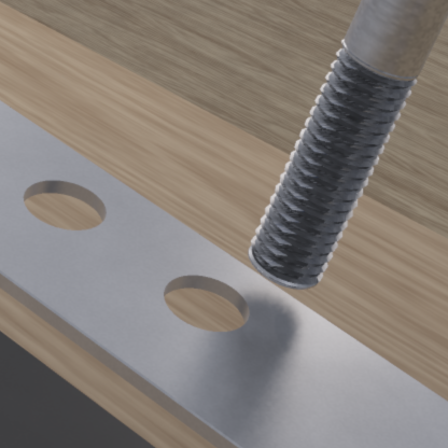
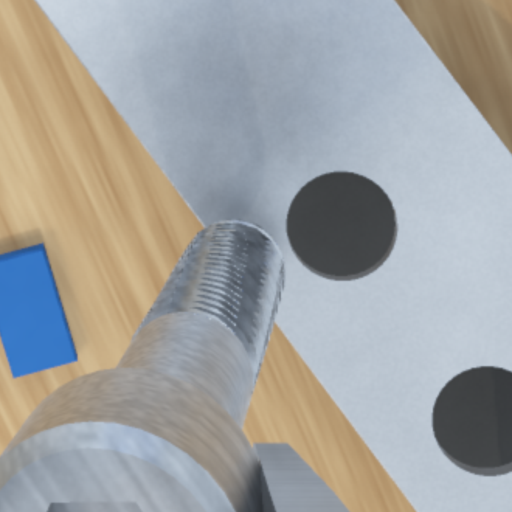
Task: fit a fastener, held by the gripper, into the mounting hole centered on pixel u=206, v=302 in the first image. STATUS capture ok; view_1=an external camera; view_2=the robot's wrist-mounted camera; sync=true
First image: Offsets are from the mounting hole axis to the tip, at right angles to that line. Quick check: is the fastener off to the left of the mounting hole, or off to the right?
It's off to the right.
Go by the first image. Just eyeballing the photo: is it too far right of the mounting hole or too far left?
It's too far right.
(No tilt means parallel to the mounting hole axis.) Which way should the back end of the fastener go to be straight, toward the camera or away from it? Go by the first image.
Toward the camera, by 5°.
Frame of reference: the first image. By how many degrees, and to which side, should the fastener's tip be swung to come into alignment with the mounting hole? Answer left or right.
5 degrees, right
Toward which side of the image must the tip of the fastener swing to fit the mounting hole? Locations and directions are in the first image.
Right
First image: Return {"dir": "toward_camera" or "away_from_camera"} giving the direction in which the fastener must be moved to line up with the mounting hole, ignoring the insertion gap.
{"dir": "toward_camera"}
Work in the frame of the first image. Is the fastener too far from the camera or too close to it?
Too far from the camera, by 16.0 mm.
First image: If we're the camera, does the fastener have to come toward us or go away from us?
toward us
